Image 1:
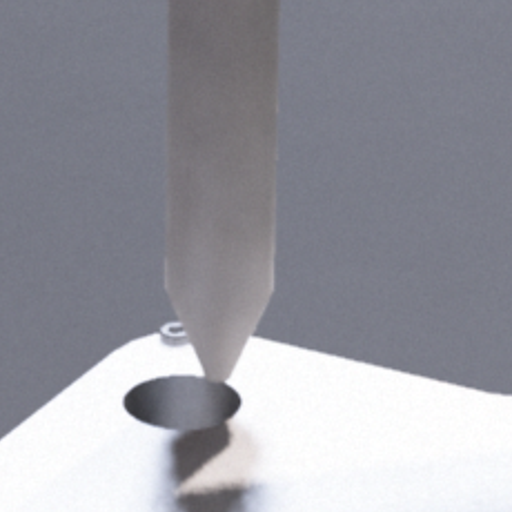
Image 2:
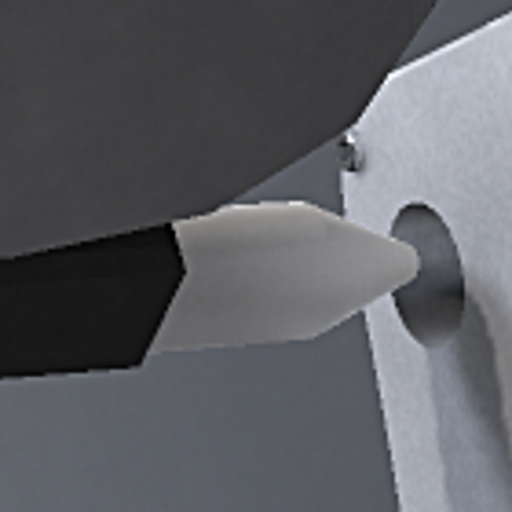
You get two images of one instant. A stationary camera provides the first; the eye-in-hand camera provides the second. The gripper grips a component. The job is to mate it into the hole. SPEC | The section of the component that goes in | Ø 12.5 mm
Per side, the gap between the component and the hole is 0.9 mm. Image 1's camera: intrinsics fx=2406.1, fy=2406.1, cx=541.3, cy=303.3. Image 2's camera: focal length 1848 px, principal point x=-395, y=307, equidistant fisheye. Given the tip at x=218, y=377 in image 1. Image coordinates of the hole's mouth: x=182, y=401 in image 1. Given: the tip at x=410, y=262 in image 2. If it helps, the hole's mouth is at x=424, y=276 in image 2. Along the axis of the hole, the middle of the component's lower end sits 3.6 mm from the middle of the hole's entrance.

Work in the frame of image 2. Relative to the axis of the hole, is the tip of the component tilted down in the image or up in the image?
Down
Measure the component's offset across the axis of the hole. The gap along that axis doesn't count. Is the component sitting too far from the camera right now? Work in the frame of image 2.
No
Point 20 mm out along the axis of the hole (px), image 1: x=183, y=247
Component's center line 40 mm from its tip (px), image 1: x=223, y=45
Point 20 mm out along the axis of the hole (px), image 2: x=243, y=310
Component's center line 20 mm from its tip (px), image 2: x=216, y=277
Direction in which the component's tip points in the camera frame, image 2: [1.00, -0.07, 0.05]
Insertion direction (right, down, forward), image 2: [0.98, -0.16, 0.10]
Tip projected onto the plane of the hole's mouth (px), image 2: x=442, y=256
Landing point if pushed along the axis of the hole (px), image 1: x=217, y=404
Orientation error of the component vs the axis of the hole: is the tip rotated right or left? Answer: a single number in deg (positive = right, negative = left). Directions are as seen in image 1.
0
